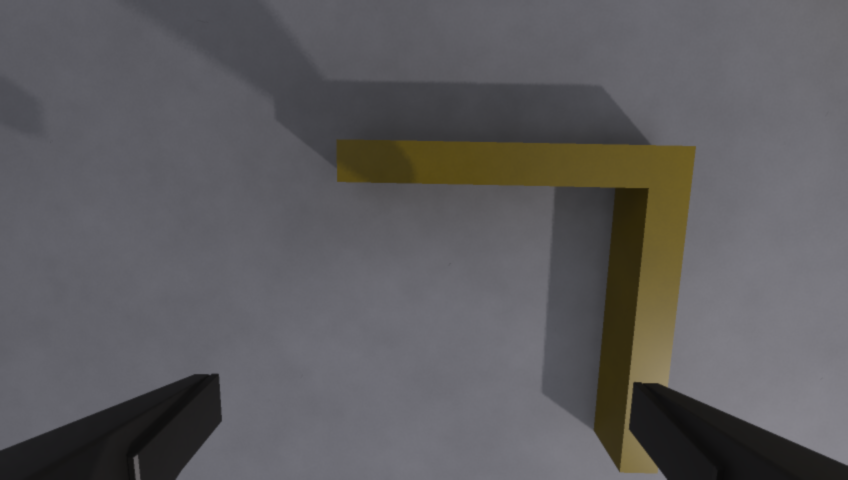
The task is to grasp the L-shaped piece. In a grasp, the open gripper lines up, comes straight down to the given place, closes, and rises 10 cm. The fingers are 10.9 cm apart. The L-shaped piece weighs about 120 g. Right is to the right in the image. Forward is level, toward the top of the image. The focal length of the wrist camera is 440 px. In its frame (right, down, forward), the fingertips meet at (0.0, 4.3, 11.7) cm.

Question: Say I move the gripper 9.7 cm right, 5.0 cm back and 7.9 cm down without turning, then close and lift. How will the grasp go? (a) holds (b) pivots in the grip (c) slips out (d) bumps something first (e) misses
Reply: a

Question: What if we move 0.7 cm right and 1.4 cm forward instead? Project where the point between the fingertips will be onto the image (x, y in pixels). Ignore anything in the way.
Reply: (452, 353)

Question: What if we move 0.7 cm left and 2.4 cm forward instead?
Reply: (398, 313)

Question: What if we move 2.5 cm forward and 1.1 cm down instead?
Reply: (425, 296)

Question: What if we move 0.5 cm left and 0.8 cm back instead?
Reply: (404, 429)
